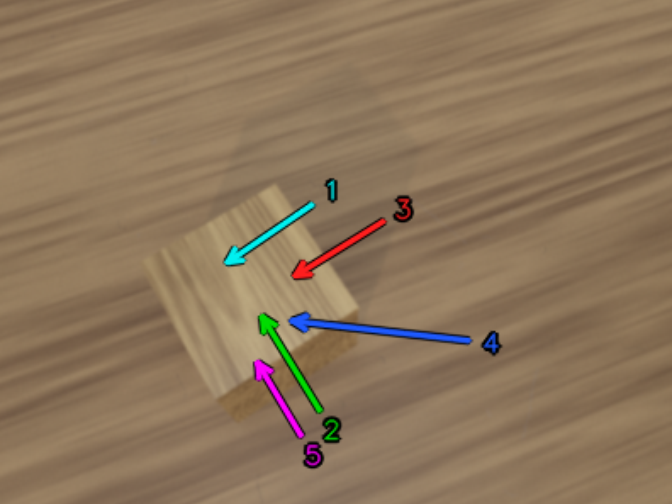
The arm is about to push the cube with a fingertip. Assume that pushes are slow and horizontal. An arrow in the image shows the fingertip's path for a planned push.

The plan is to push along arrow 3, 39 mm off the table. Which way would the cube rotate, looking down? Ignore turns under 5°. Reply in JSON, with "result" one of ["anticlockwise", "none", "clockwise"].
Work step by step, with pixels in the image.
The push goes from (383, 221) to (295, 275).
In the image, it goes mostly left.
The center of mass is at (256, 306). Projected to the push's height, it's at (253, 300).
The push's line passes through the center of mass.
Pushing left, through the center of mass, slides it with almost no turn.
Answer: {"result": "none"}
